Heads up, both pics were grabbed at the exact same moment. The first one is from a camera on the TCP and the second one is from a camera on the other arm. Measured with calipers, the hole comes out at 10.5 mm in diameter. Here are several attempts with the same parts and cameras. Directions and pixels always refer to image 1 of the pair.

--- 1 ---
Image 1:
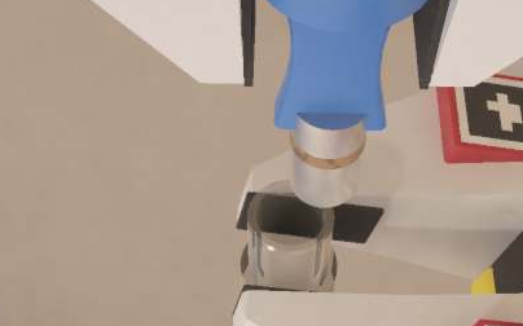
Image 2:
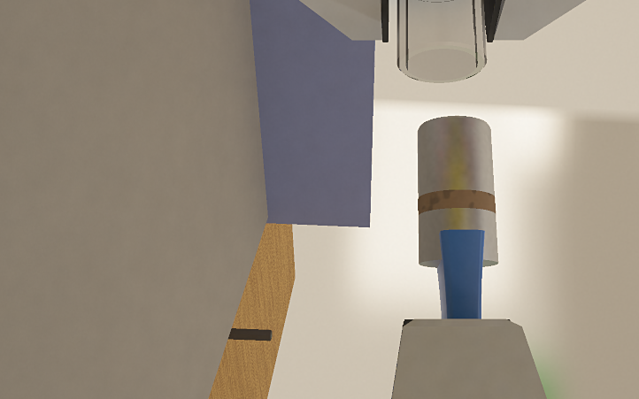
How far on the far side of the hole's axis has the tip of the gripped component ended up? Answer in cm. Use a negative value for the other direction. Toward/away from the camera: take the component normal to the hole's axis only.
-0.08

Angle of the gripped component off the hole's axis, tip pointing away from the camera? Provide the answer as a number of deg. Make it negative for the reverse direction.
0
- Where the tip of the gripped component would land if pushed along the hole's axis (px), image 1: (319, 221)

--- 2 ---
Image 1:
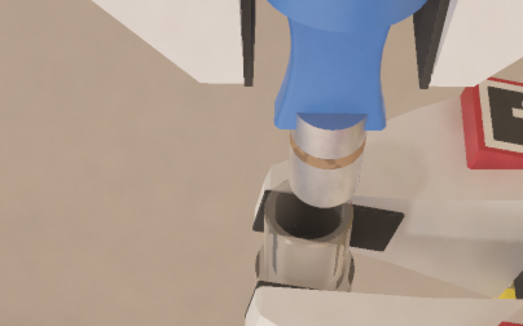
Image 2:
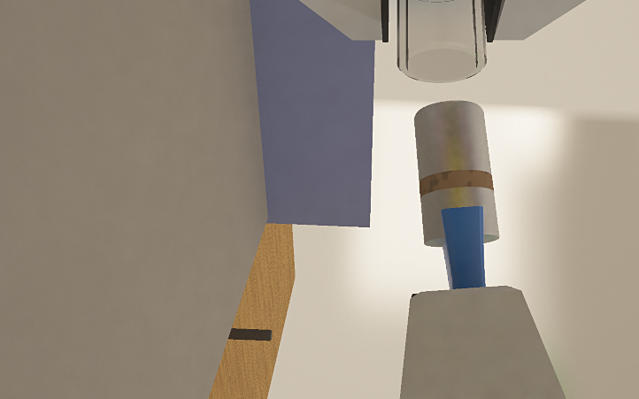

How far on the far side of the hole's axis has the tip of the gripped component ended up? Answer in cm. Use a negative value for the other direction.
-0.05

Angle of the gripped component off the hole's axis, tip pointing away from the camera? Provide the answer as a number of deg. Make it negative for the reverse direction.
+4
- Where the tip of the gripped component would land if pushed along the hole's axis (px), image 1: (320, 213)
